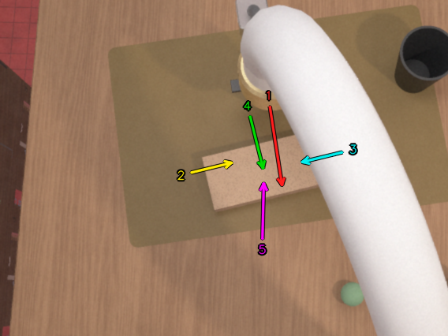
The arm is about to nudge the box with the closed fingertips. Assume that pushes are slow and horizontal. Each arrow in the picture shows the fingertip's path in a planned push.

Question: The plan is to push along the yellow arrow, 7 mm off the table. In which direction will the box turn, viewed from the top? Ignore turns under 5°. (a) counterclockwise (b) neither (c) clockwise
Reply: c
